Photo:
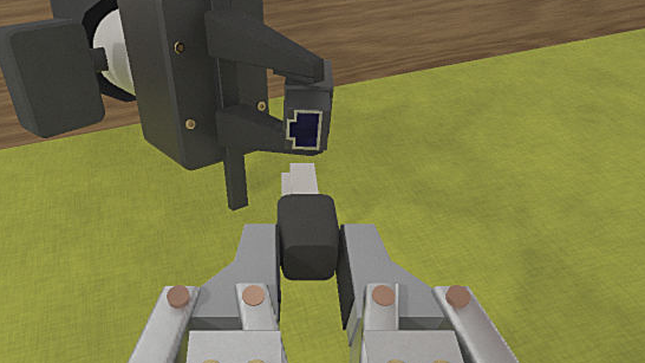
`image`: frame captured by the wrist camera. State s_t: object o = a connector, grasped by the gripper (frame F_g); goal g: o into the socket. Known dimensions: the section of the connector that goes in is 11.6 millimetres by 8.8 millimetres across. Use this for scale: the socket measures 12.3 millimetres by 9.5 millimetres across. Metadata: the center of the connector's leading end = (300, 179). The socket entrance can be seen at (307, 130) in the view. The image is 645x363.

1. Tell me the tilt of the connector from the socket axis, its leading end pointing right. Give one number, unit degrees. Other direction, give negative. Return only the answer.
-5
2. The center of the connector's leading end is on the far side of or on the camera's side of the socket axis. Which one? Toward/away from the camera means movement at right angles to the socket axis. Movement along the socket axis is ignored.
Far side
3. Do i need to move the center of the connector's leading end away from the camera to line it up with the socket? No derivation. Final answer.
No
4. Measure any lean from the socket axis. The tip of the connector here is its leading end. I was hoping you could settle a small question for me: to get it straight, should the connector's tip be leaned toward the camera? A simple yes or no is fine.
No
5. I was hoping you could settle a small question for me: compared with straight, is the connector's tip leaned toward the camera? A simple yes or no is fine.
Yes
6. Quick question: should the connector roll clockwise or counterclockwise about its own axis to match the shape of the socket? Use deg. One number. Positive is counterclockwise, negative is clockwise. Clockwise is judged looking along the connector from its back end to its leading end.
0
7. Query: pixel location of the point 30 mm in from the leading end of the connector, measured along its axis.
(309, 256)
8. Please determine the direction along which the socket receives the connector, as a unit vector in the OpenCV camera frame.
[0.09, -0.56, 0.82]
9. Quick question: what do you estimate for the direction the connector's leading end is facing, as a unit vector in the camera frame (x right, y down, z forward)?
[0.00, -0.66, 0.75]
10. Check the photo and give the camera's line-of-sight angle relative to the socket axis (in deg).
25°
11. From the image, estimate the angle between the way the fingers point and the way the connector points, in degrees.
7°
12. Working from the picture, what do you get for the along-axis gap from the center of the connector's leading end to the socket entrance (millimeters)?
26.9 mm
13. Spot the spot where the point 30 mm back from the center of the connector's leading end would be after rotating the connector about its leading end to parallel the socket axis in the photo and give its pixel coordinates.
(298, 245)
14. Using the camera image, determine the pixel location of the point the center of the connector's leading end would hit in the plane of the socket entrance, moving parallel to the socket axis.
(302, 137)
